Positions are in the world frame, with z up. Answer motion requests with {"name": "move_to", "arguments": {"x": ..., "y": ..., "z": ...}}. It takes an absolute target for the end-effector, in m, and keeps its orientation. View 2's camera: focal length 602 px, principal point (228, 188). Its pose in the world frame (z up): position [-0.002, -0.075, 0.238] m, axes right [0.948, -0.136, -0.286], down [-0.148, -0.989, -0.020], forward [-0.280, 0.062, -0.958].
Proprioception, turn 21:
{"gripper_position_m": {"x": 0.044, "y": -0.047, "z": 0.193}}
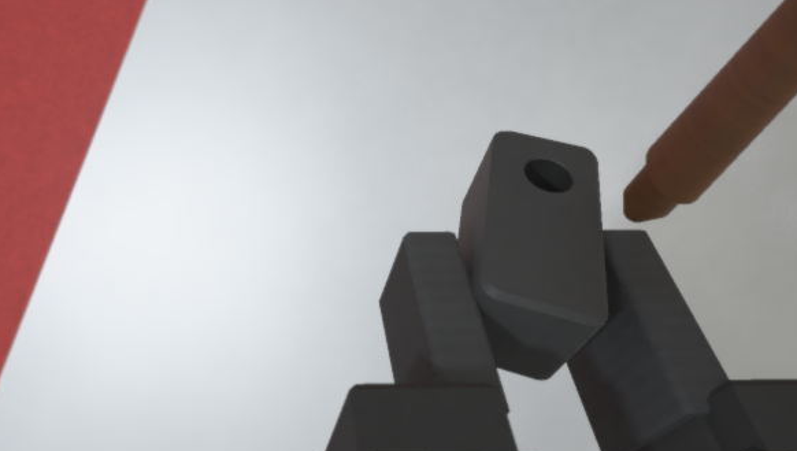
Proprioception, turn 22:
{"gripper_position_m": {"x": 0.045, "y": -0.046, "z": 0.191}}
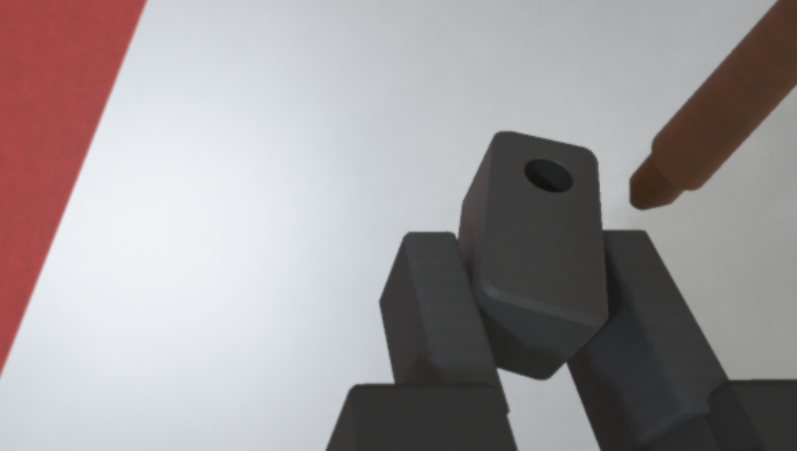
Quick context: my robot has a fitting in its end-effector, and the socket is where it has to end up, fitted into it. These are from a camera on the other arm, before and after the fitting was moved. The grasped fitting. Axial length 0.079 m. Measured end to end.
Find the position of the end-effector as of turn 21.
{"x": 0.044, "y": -0.047, "z": 0.193}
